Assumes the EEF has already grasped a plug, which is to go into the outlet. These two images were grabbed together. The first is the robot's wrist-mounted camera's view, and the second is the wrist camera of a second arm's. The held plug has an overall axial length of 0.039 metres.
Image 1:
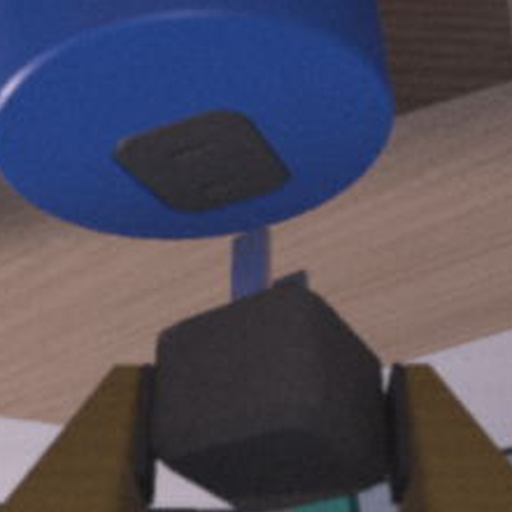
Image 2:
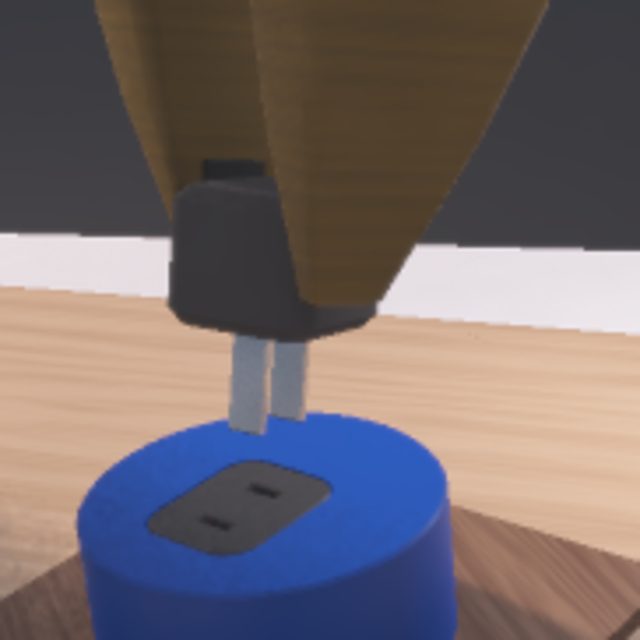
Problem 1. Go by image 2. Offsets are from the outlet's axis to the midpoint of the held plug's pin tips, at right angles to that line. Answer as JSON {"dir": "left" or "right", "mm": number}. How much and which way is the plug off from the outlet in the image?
{"dir": "right", "mm": 6.3}
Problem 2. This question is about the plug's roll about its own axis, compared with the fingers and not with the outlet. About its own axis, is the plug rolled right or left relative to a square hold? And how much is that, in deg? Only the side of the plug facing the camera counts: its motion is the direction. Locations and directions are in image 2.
31 degrees right
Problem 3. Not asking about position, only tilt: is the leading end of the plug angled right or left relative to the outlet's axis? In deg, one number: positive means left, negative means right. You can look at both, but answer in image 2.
10
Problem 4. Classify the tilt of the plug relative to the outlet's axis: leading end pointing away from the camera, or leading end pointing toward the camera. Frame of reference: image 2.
toward
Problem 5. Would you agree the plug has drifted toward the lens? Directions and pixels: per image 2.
Yes
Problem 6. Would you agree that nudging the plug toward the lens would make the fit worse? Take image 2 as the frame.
Yes
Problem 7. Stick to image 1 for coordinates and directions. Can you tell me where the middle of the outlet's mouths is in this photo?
[205, 168]
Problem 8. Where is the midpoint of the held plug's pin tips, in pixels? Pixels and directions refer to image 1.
[271, 254]
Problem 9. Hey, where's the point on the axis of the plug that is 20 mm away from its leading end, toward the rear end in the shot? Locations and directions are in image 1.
[271, 358]
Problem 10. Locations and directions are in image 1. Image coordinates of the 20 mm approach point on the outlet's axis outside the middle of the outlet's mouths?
[217, 276]
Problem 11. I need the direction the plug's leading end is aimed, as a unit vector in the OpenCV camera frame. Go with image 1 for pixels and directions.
[0.00, -0.89, 0.46]
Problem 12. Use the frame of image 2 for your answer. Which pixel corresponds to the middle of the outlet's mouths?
[239, 505]
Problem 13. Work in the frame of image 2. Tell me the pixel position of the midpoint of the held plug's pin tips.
[267, 425]
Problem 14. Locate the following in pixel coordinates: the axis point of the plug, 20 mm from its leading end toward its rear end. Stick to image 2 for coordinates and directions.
[274, 306]
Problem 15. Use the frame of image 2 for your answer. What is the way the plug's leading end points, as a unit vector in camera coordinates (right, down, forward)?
[-0.07, 0.98, 0.20]
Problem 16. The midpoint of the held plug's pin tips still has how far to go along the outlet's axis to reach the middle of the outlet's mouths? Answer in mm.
18.2 mm
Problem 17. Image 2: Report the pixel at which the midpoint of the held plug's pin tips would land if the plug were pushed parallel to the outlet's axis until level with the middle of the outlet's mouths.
[278, 521]
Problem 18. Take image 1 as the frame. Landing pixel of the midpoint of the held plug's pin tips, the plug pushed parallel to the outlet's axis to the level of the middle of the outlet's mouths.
[259, 154]
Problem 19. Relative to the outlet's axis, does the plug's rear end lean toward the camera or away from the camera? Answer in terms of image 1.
toward
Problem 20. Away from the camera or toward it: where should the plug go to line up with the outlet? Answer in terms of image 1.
Away from it
